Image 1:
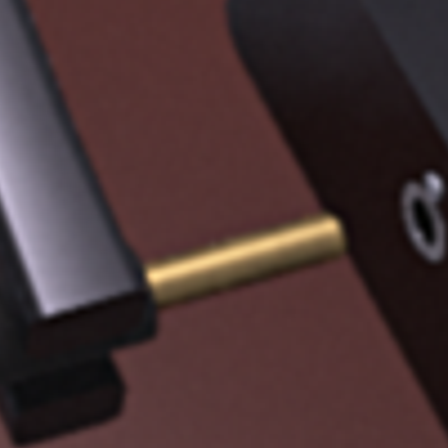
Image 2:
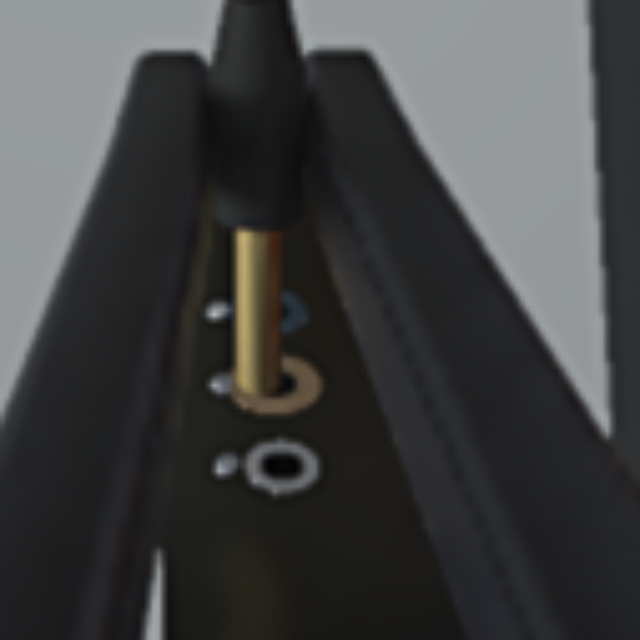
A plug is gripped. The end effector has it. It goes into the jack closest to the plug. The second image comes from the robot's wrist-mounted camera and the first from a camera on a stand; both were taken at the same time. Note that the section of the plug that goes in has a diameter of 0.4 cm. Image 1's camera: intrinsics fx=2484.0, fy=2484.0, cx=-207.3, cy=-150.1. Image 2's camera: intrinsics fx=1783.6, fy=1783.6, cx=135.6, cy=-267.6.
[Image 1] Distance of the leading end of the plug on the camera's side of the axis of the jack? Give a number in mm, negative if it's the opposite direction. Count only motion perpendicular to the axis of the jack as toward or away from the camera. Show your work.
Image 1: leading end at [338, 234], jack at [424, 221]
Image 2: leading end at [259, 386], jack at [281, 466]
Let g be the gap along the axis, d the offset away from image 1's camera, and s the offset downward in image 1
s ≈ -0.9 mm
In image 1 it looks 7.0 mm out along the axis: 0.92 g + 0.4 d = 7.0
In image 2 it looks -1.9 mm across the axis (right is positive): 0.91 d + 0.41 s = -1.9
Solving: g = 8.3 mm, d = -1.7 mm
Answer: 1.7

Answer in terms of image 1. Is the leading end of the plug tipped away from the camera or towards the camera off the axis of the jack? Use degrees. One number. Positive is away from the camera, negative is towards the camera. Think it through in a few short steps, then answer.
If it were straight, the plug would be seen about 68° from end-on
It's seen about 68° from end-on
Its tail end leans 68 - 68 = 0°
Answer: 0
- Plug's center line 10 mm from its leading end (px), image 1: [227, 266]
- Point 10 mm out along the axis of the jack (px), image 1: [316, 252]
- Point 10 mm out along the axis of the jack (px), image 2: [281, 370]
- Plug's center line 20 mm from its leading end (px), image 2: [258, 186]
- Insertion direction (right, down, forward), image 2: [0.03, 0.96, 0.27]
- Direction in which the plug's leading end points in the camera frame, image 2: [0.03, 0.96, 0.27]
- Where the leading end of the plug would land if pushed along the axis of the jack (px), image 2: [260, 466]
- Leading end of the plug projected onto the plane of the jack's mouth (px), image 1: [428, 208]

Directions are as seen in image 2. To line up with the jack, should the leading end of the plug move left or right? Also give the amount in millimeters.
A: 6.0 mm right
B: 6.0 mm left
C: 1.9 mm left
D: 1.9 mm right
D
